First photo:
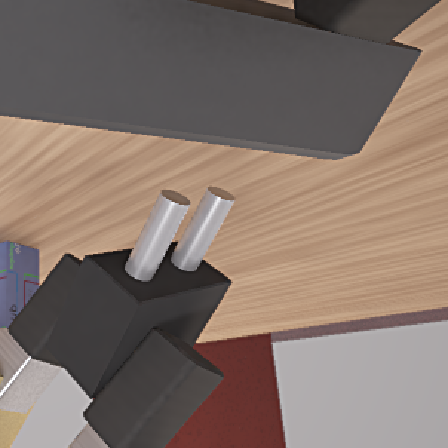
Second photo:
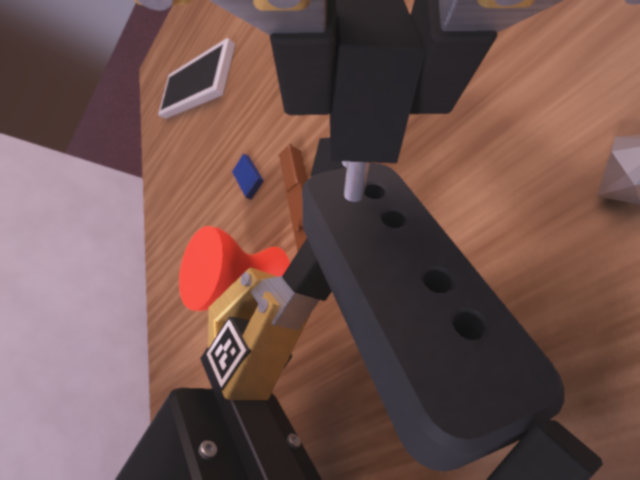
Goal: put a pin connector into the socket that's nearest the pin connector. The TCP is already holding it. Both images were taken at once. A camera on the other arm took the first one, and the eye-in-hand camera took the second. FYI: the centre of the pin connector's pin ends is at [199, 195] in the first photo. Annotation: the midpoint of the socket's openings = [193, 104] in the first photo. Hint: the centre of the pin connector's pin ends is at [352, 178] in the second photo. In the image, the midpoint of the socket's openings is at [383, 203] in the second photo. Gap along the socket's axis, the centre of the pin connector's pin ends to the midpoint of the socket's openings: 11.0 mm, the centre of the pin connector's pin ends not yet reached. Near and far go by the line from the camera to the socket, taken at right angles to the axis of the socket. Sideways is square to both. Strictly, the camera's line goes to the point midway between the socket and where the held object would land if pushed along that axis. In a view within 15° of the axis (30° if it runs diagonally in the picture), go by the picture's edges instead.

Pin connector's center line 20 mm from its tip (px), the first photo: [148, 293]
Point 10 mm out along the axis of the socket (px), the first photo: [170, 160]
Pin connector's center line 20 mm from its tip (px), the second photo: [363, 102]
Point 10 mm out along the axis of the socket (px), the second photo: [389, 173]
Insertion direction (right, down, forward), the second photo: [-0.02, 0.68, 0.73]
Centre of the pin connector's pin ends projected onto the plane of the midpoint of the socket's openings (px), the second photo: [348, 211]
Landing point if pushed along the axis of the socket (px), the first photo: [230, 129]

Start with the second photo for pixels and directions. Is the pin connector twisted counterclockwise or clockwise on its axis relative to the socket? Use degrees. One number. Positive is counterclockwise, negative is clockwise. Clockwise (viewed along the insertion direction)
-20.1

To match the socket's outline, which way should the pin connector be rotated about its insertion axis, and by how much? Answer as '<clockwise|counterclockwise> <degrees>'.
counterclockwise 20.1

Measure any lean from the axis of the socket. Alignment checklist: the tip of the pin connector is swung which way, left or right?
left

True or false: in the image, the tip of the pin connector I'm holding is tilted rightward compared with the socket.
False

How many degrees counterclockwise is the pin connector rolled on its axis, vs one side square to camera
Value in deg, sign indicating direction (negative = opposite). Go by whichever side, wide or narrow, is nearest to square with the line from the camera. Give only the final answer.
+8.1

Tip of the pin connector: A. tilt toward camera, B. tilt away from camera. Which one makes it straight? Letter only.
A

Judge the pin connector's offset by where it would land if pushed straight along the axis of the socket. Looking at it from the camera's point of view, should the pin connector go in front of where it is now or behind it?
behind

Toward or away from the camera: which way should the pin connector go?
Away from the camera

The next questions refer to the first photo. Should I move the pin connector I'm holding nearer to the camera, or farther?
I should move it farther.

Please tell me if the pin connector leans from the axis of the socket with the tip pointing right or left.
Right

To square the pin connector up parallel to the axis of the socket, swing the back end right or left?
Right
